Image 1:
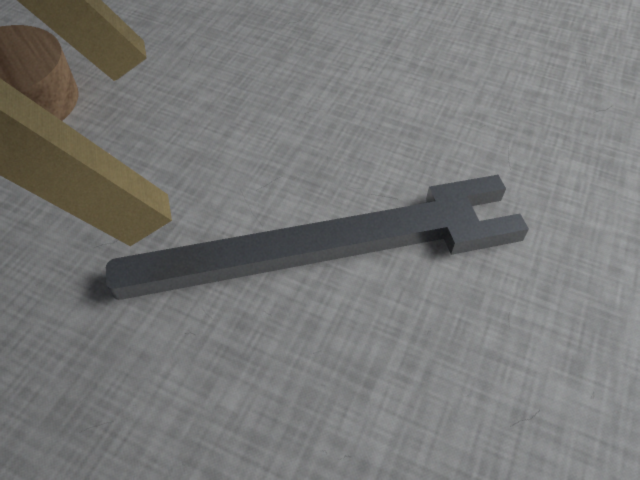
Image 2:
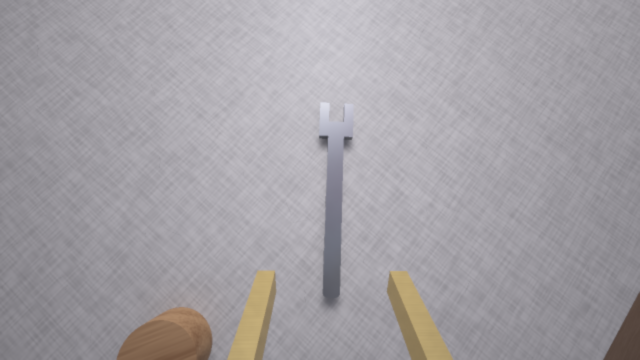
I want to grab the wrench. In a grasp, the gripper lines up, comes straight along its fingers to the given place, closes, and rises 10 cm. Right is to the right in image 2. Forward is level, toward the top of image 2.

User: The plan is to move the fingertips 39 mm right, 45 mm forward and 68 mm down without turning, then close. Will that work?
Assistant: No.

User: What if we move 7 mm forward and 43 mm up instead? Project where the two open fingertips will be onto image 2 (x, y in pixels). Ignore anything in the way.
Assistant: [258, 287] and [420, 287]

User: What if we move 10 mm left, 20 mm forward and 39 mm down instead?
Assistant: [271, 238] and [356, 239]
